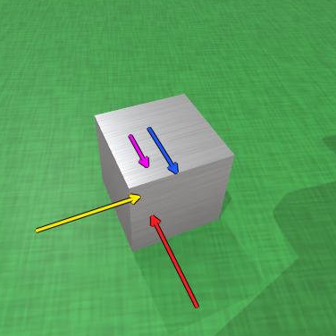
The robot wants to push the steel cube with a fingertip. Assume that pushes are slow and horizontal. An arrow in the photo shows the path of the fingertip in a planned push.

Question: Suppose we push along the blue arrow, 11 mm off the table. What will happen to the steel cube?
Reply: It slides, and turns clockwise by about 35° (seen from above).
